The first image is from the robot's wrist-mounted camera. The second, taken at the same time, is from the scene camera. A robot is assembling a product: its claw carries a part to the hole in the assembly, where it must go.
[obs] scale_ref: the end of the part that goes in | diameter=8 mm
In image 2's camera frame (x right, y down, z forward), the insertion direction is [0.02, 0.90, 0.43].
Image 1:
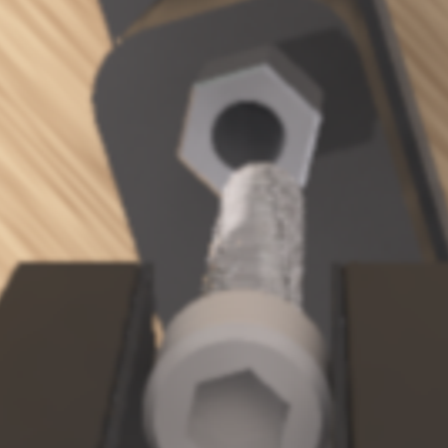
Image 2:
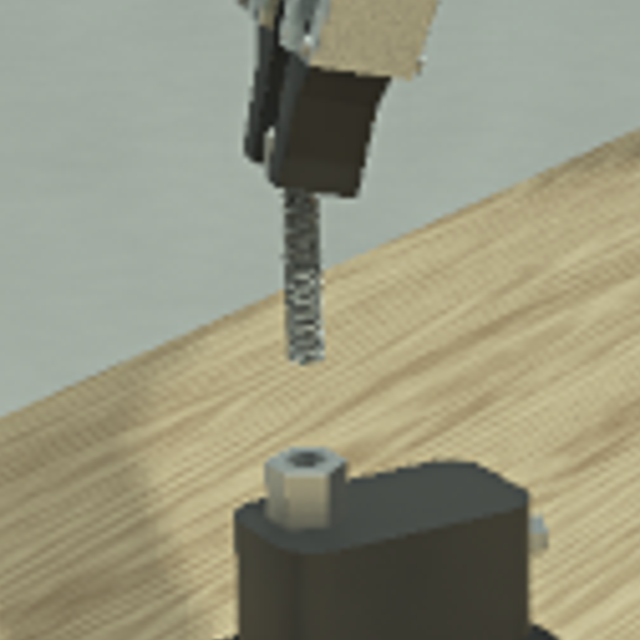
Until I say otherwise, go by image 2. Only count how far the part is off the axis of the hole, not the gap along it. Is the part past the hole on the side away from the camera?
Yes
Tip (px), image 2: (305, 360)
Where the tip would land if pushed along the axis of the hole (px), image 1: (275, 146)
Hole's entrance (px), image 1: (248, 136)
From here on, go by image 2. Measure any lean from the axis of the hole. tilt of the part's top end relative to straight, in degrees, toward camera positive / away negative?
-2°
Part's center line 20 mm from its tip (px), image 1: (254, 274)
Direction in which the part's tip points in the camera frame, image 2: [0.04, 0.92, 0.40]
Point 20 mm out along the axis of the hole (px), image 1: (231, 190)
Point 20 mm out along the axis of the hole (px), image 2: (304, 365)
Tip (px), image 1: (262, 201)
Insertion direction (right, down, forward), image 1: [0.07, -0.10, 0.99]
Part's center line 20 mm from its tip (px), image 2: (302, 262)
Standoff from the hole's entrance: 20.0 mm
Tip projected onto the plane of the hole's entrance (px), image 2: (307, 454)
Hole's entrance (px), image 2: (306, 459)
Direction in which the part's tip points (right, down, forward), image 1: [0.03, -0.09, 0.99]
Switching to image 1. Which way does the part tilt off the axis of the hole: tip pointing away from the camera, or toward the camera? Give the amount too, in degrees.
Away, 1°
